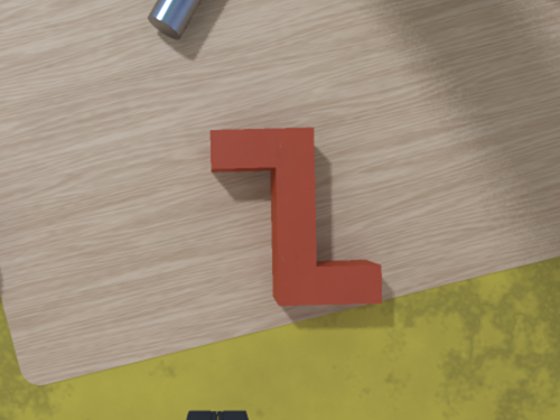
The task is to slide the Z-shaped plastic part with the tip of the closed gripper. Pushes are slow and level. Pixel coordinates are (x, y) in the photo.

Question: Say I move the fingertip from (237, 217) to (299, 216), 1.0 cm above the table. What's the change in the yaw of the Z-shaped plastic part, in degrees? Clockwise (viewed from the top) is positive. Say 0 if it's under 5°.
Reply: 0
